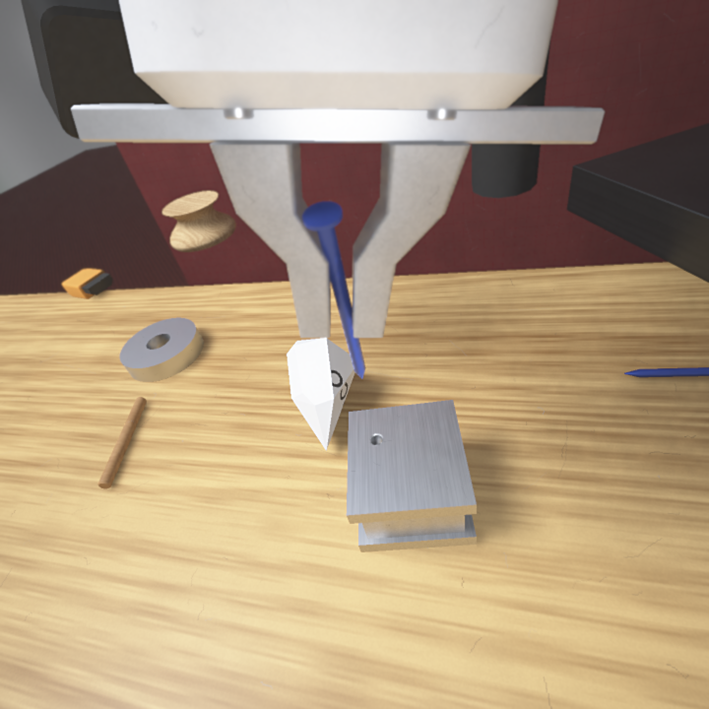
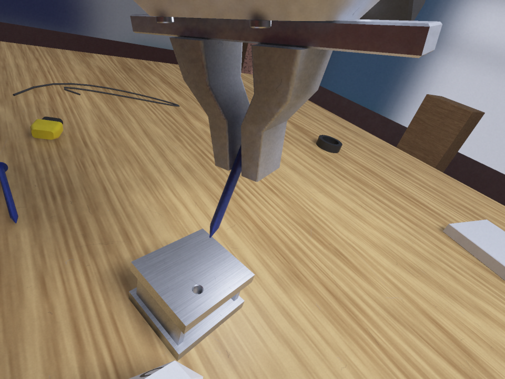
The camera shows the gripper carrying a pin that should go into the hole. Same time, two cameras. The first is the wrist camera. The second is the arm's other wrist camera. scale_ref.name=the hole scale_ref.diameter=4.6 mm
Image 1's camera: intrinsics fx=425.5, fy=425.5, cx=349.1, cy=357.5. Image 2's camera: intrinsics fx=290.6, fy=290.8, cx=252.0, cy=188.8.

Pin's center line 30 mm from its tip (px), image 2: (236, 171)
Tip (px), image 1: (362, 377)
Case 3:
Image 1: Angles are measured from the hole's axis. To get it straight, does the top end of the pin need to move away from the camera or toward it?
Away
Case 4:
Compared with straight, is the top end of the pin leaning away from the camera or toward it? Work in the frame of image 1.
Toward
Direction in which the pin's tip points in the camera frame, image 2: [-0.37, 0.87, 0.32]
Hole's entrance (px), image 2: (197, 289)
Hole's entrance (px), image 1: (376, 439)
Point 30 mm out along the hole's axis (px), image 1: (362, 383)
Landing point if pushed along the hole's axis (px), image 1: (377, 438)
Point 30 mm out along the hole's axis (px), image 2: (209, 242)
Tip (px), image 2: (210, 237)
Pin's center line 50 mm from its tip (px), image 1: (334, 262)
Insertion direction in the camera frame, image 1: [0.19, 0.73, 0.65]
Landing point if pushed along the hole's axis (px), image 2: (197, 289)
